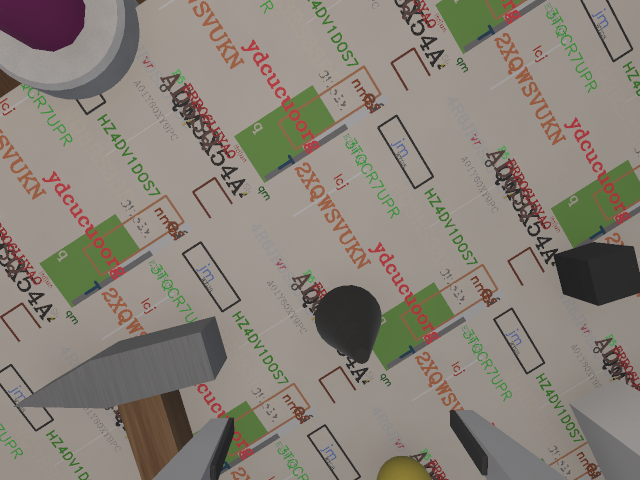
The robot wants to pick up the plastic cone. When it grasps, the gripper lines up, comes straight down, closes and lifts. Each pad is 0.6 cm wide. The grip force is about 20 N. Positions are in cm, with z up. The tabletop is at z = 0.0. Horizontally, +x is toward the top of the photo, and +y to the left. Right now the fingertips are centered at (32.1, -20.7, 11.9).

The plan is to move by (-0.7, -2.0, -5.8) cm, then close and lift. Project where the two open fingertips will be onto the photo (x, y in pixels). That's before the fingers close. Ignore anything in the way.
(297, 368) and (442, 364)

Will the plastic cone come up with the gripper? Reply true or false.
false
